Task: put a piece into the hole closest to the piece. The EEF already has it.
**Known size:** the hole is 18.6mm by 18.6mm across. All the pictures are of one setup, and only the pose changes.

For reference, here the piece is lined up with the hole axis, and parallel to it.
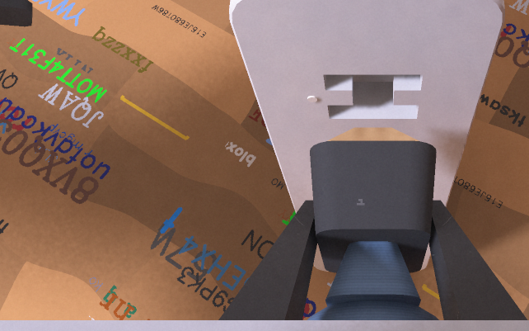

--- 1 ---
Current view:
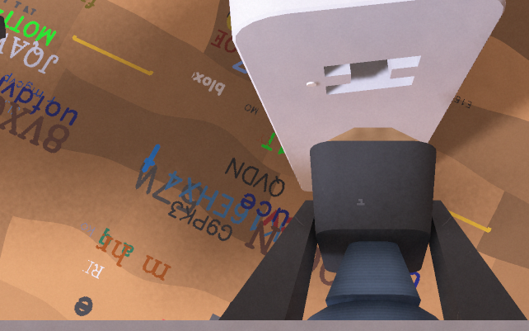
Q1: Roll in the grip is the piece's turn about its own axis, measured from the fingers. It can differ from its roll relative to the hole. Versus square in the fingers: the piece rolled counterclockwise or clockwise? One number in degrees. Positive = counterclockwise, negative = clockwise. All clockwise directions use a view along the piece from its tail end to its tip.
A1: 0
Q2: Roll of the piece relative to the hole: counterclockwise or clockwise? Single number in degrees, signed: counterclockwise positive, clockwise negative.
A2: 2
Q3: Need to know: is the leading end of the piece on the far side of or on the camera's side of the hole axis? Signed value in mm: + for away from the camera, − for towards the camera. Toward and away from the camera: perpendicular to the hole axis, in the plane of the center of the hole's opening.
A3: -2.8
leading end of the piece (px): (373, 135)
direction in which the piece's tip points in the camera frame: [0.00, -0.89, 0.45]

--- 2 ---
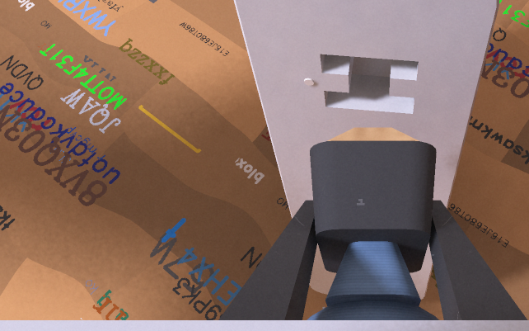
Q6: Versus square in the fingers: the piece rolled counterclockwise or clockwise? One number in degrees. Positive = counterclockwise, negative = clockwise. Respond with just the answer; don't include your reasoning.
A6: 0
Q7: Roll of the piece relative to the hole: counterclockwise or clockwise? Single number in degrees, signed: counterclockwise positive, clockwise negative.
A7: 0
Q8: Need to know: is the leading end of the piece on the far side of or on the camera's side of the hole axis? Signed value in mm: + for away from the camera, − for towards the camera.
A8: 1.5
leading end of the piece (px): (373, 135)
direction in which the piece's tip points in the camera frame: [0.00, -0.89, 0.45]

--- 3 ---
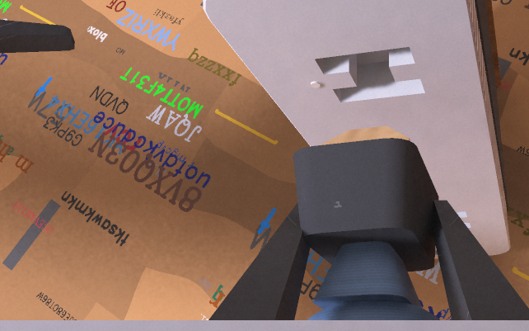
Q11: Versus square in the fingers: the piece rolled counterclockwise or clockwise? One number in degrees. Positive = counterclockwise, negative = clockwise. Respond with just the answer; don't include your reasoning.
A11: 13
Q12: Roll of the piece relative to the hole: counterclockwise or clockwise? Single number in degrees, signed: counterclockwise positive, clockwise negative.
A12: 0
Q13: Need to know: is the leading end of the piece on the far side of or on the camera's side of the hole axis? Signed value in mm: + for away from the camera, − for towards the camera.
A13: 0.0
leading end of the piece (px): (371, 135)
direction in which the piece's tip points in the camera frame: [-0.01, -0.90, 0.44]

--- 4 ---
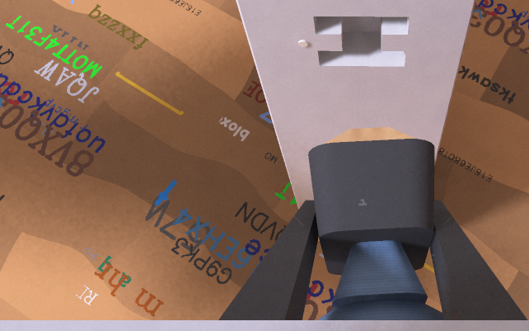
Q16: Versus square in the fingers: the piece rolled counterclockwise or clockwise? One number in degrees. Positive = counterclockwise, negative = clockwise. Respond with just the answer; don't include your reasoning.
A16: 0
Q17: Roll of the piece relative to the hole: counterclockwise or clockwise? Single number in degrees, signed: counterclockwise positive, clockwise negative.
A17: 0
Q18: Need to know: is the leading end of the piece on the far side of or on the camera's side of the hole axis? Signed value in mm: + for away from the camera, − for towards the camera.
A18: 1.1
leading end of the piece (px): (369, 135)
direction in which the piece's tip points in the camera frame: [-0.06, -0.89, 0.45]
